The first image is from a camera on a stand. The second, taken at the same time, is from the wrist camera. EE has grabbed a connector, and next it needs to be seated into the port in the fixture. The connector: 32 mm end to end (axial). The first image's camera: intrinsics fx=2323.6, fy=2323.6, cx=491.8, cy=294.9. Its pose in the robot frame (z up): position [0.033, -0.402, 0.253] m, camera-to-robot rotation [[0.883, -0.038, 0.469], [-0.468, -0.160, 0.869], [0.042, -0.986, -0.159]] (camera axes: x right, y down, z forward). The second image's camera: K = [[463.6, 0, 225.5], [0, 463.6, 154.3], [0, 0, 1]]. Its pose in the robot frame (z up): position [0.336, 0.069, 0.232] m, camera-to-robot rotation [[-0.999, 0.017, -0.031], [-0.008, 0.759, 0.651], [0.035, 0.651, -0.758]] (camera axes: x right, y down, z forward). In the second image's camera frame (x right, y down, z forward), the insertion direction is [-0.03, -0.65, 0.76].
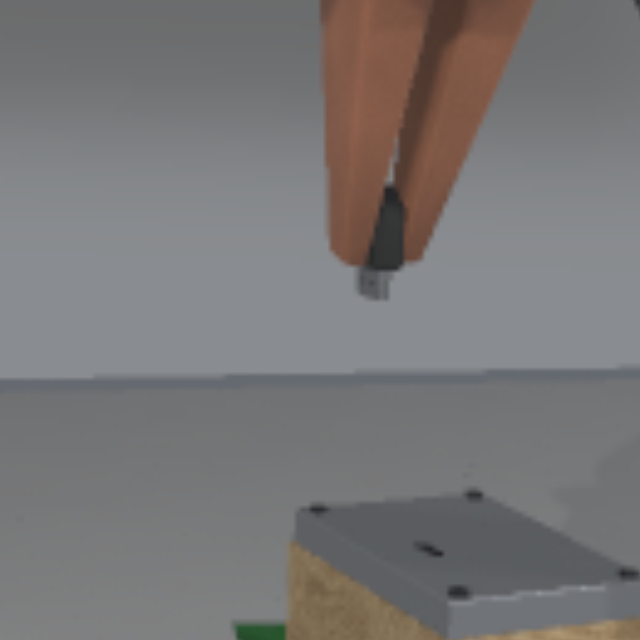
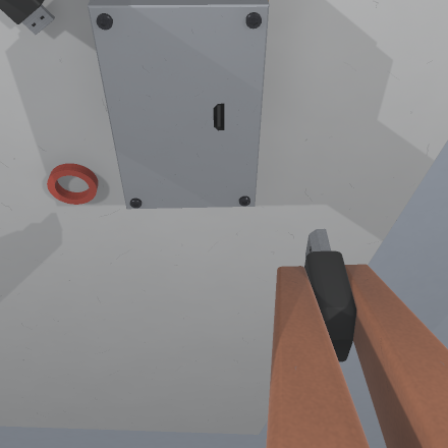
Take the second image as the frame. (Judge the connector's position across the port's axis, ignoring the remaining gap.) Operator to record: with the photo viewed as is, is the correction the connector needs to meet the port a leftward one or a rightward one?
Leftward

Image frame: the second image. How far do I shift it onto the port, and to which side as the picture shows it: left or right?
27.1 mm to the left

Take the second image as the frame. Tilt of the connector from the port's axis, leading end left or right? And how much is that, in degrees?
0 deg

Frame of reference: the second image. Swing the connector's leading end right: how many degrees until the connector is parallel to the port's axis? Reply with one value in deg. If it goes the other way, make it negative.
0

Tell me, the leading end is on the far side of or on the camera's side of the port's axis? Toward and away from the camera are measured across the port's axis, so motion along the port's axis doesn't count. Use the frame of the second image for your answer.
Camera's side

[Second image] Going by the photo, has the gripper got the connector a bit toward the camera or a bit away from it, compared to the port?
A bit toward the camera, 7.2 mm.

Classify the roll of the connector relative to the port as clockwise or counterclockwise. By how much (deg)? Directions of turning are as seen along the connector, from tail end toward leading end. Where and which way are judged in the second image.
1 deg counterclockwise

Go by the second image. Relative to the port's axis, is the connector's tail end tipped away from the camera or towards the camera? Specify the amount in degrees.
0 deg
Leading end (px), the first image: [374, 297]
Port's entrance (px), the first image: [429, 549]
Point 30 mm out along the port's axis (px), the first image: [432, 449]
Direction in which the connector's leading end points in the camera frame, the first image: [-0.05, 0.99, 0.15]
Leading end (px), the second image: [314, 244]
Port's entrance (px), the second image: [219, 117]
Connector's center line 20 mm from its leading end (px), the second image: [328, 306]
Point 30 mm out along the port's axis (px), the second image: [220, 163]
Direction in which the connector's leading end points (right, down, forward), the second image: [-0.03, -0.65, 0.76]
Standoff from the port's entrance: 77.8 mm
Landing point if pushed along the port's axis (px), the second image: [281, 94]
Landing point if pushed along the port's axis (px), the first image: [365, 567]

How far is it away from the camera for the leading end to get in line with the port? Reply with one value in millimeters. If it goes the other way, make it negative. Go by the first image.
21.3
